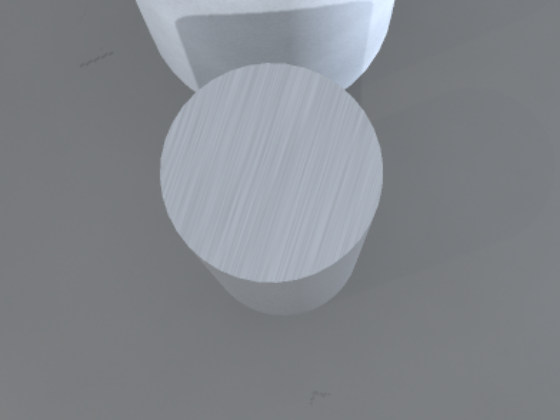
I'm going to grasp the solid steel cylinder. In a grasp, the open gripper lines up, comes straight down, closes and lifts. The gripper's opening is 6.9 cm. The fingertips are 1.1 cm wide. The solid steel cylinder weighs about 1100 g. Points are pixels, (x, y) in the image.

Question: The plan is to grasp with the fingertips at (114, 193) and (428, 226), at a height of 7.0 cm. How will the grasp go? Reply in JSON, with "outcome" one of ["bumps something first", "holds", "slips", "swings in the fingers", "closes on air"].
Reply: {"outcome": "holds"}
